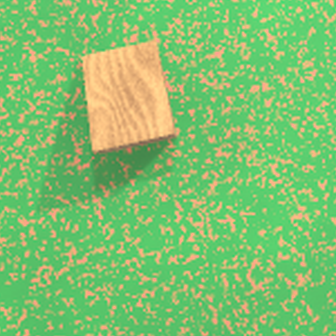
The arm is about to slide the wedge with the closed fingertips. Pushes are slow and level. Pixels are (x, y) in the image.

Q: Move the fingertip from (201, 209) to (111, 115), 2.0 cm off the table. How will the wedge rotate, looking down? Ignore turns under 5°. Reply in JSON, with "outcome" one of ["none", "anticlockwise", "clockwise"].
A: {"outcome": "clockwise"}
